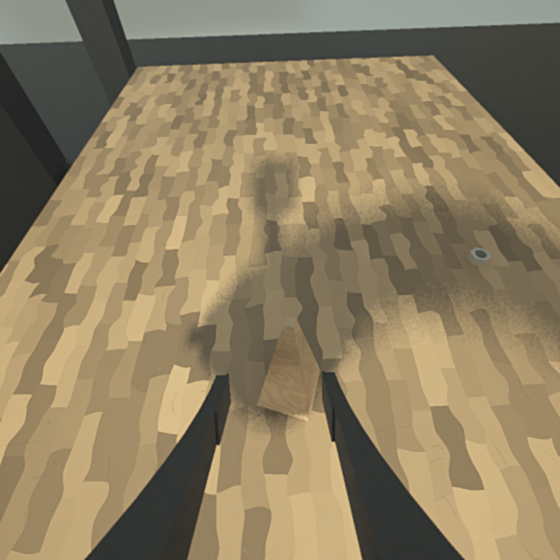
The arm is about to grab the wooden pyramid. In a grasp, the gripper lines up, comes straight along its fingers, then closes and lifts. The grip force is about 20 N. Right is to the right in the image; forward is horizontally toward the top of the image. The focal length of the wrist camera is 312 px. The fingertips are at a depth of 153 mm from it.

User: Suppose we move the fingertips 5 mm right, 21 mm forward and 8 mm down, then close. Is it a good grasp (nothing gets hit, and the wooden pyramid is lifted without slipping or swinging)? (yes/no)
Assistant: yes
